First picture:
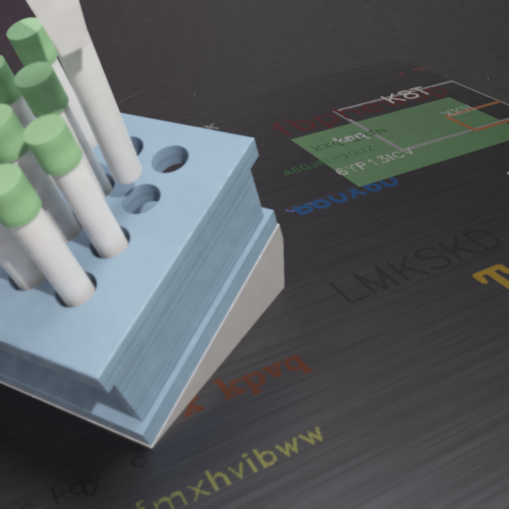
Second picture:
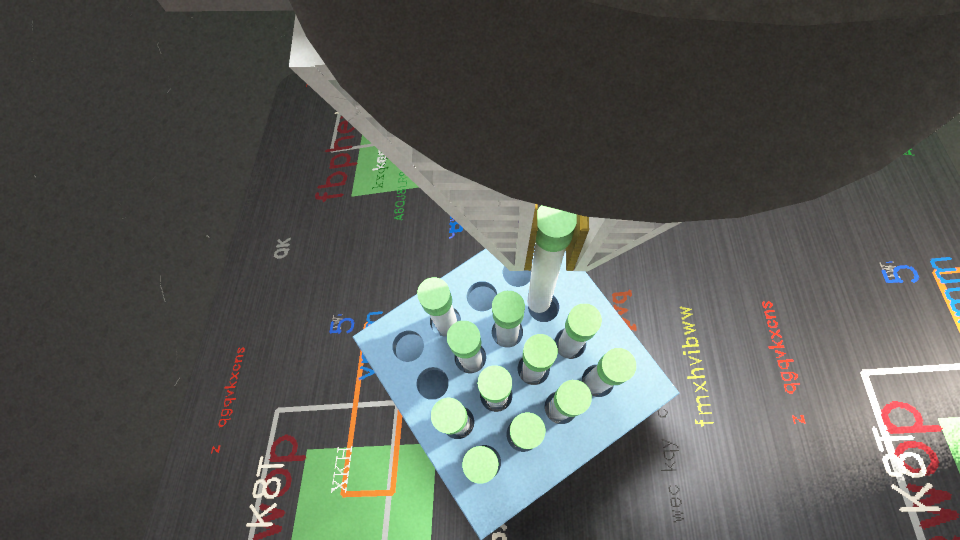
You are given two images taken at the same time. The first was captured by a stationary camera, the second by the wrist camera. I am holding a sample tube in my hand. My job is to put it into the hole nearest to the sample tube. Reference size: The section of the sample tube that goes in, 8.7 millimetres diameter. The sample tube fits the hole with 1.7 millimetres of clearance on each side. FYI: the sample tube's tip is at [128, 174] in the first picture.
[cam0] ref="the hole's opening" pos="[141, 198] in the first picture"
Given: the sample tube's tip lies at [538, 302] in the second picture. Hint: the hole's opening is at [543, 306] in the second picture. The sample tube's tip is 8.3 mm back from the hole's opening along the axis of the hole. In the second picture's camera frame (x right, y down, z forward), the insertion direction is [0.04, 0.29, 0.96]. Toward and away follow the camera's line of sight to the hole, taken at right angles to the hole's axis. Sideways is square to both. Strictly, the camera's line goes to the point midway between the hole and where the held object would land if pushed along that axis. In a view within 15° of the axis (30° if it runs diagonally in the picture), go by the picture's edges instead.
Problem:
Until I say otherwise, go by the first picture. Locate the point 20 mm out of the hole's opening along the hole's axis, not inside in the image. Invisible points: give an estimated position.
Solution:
[117, 149]

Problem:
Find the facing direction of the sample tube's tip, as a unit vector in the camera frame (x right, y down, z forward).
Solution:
[0.16, 0.63, 0.76]

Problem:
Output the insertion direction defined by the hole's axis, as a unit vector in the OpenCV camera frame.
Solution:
[0.19, 0.61, 0.77]

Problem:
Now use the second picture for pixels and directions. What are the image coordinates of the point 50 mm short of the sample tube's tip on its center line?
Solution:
[548, 254]

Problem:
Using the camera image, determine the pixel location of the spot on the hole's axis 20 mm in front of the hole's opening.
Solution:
[547, 293]

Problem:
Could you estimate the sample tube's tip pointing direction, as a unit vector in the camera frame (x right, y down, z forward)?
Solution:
[0.03, 0.33, 0.94]

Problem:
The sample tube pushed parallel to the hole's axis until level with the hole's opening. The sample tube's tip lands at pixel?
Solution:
[537, 307]

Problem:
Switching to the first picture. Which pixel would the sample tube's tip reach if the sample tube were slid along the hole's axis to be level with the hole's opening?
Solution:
[137, 194]

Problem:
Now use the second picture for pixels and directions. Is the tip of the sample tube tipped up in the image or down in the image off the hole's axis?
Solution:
Down

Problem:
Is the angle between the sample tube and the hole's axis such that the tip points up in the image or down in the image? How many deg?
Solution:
Down, 3 degrees
